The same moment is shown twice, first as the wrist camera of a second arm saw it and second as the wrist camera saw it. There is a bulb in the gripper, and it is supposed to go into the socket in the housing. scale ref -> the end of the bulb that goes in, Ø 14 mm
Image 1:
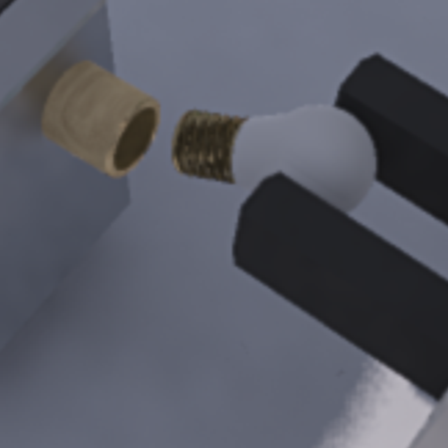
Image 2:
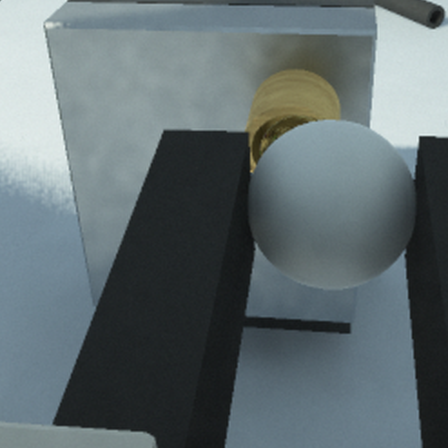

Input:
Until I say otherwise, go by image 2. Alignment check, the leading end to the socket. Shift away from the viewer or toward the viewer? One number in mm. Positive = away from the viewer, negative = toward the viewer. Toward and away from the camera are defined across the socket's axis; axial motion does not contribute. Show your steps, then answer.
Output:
Image 2: leading end at (297, 152), socket at (290, 150)
Image 1: leading end at (186, 142), socket at (135, 139)
Let g be the gap along the axis, d the offset away from image 2's camera, and s the offset to the right in image 2
s ≈ 1.3 mm
In image 2 it looks 0.2 mm out along the axis: 0.49 g + 0.87 d - 0.01 s = 0.2
In image 1 it looks 9.2 mm out along the axis: 0.92 g + 0.33 d + 0.22 s = 9.2
Solving: g = 12.0 mm, d = -6.5 mm
Answer: 6.5
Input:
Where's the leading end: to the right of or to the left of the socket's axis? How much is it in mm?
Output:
Right, 1.3 mm
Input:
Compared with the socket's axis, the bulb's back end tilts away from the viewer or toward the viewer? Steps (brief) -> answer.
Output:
Leading end at (297, 152)
30 mm back along its center line: (332, 207)
If it were straight, that would be at (284, 259)
The difference has a component of 50.3 px toward the viewer
At about 6.01 px/mm, that's 50.3 / 6.01 = 8.4 mm
Its back end leans asin(8.4 / 30) = 16° that way, so its leading end points away from the viewer
Answer: Toward
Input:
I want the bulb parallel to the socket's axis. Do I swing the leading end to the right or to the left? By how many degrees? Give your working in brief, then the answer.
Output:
Leading end at (297, 152)
30 mm back along its center line: (332, 207)
If it were straight, that would be at (284, 259)
The difference has a component of 40.3 px to the right
At about 7.41 px/mm, that's 40.3 / 7.41 = 5.4 mm
Its back end leans asin(5.4 / 30) = 10° that way, so its leading end points to the left
Answer: Right, 10°
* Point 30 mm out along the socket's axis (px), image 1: (252, 208)
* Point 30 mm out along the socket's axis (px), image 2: (277, 243)
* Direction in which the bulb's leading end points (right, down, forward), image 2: [-0.10, -0.27, 0.96]
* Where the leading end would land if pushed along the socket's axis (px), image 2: (301, 121)
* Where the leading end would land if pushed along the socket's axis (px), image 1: (139, 114)
